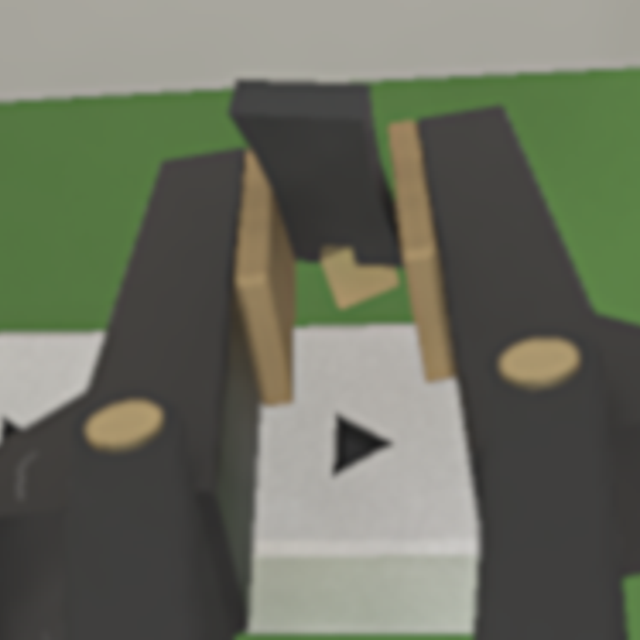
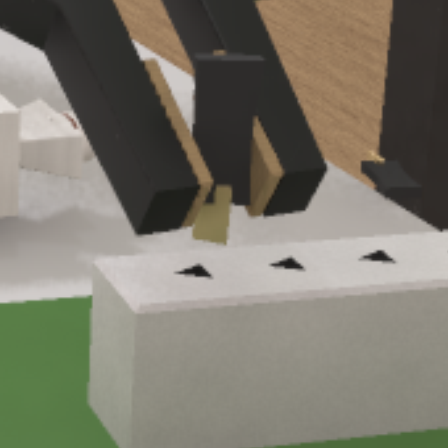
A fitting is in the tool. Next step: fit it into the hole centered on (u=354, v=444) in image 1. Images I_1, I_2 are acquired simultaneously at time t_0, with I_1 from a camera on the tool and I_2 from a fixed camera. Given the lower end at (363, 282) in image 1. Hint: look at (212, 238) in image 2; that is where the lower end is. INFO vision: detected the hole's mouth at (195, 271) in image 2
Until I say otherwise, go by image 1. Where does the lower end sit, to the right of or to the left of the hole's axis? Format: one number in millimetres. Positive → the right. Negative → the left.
5.2
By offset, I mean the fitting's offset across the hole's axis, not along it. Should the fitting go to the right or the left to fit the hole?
It should go to the left.
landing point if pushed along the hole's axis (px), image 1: (377, 332)
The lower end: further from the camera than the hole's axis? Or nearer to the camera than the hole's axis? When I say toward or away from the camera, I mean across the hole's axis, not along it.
further
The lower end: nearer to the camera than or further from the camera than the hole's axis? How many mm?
further, 10.3 mm
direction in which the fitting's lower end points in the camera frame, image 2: [-0.07, 0.90, 0.43]
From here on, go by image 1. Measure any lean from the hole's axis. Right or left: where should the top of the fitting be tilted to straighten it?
right
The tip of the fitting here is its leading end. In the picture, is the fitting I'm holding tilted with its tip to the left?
No
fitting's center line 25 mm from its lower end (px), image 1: (309, 130)
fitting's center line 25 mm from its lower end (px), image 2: (227, 85)
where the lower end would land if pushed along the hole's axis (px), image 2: (208, 298)
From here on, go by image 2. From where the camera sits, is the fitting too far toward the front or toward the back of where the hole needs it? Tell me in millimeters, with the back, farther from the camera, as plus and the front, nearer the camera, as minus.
-11.3 mm
